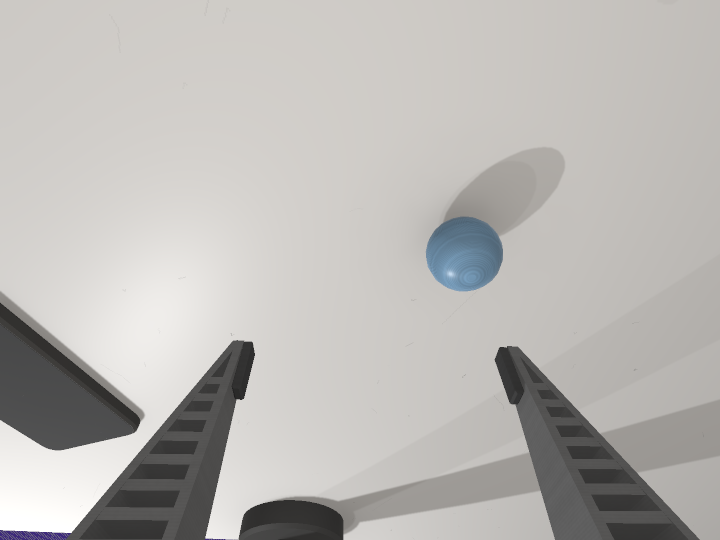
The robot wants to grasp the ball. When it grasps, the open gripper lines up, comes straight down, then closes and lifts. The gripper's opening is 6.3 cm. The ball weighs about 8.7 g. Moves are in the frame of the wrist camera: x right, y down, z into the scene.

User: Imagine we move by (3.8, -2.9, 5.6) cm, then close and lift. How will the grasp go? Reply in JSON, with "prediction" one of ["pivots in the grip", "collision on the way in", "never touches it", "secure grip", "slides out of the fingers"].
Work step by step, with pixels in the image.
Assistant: Open fingertips: (387, 246) and (543, 251)
Their height above the table: 1.7 cm
Way in: clear.
The fingers overlap it by 1.4 cm from their tips.
Width at the pads: 2.9 cm
Once gripped, the pads press on it about 10° from head-on.
Weight: about 8.7 g
Center of mass: (463, 254), 0.4 cm horizontally from the middle of where it's gripped
The pads can hold that.
Answer: {"prediction": "secure grip"}

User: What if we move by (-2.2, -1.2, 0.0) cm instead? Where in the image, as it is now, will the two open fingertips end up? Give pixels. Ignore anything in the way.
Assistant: (169, 302) and (412, 308)

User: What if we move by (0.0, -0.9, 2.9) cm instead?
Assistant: (277, 303) and (466, 308)

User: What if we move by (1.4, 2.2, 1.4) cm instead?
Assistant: (313, 414) and (526, 417)

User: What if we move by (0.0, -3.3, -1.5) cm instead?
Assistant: (236, 210) and (518, 219)

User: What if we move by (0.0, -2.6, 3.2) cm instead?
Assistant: (279, 252) and (464, 257)

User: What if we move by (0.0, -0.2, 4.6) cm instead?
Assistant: (287, 317) and (454, 321)

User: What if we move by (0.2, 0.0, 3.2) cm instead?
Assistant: (284, 329) and (469, 333)
